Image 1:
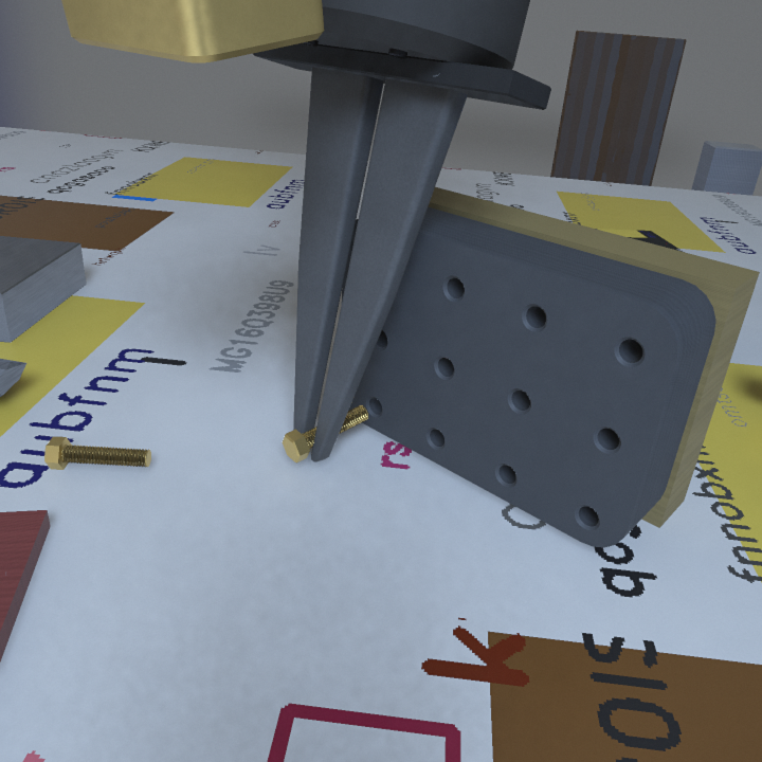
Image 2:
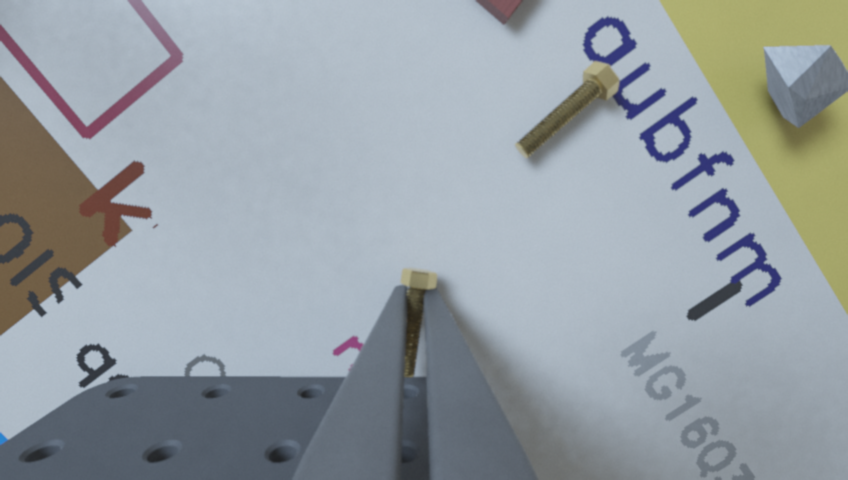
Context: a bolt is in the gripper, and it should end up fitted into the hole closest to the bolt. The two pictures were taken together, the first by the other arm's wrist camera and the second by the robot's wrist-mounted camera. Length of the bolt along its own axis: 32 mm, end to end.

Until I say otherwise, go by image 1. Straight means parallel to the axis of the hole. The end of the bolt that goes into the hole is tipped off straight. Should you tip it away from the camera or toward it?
away
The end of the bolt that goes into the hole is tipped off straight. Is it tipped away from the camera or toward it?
toward
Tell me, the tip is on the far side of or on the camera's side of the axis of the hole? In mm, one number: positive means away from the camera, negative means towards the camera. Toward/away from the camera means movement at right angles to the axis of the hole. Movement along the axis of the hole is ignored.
0
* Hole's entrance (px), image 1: (374, 407)
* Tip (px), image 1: (363, 412)
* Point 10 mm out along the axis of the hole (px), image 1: (355, 416)
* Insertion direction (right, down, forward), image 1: [0.66, -0.31, 0.68]
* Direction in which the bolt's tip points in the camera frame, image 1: [0.77, -0.36, 0.53]
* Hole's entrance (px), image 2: (405, 391)
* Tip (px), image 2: (405, 374)
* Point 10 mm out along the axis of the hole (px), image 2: (405, 360)
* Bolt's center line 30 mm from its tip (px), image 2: (419, 276)
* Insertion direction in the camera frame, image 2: [0.00, 0.99, 0.16]
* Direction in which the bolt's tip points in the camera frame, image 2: [-0.14, 0.99, 0.03]
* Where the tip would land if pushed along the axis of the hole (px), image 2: (405, 391)
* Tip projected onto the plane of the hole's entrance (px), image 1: (374, 407)
